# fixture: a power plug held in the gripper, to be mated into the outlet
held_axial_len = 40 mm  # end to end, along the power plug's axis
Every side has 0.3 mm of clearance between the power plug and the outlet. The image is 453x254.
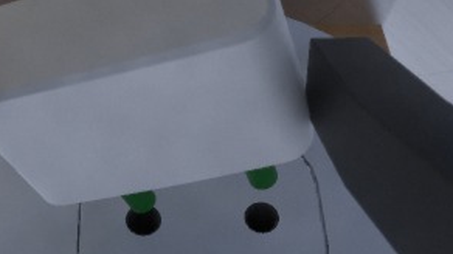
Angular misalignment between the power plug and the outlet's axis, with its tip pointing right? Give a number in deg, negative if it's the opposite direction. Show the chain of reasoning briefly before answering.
Tip at (202, 191)
30 mm back along its center line: (131, 73)
If it were straight, that would be at (223, 65)
The difference has a component of 90.2 px left
At about 8.56 px/mm, that's 90.2 / 8.56 = 10.5 mm
Its rear end leans asin(10.5 / 30) = 20° that way, so its tip points right
Answer: 20
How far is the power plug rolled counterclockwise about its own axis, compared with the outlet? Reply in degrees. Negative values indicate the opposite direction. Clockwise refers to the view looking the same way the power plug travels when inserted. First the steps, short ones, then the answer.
Across its tip, its midline runs from (131, 204) to (277, 175)
Matched to the outlet, that would run from (131, 204) to (277, 175)
So it's rolled about 0°
Answer: 0
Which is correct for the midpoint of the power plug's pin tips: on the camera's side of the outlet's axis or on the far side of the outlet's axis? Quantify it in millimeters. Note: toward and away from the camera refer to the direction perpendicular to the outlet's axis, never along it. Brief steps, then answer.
Tip at (202, 191), outlet at (203, 219)
Gap along the axis ≈ 7.6 mm
Pushed straight in, it lands at (199, 213)
Its miss has a component of 4.9 px away from the camera
Scale that way ≈ 5.5 px/mm
Offset = 4.9 / 5.5 = 0.9 mm
Answer: far side, 0.9 mm
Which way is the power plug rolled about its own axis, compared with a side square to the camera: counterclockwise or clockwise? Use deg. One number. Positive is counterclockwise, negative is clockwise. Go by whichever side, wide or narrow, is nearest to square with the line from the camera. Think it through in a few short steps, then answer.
Across its tip, its midline runs from (131, 204) to (277, 175)
Square to the camera, that would run from (137, 230) to (267, 150)
So it's rolled about 24° clockwise
Answer: -24
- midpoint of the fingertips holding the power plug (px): (134, 75)
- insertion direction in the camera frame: [0.00, 0.69, 0.73]
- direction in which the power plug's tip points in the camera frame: [0.36, 0.65, 0.67]
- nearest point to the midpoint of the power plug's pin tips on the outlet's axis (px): (207, 197)
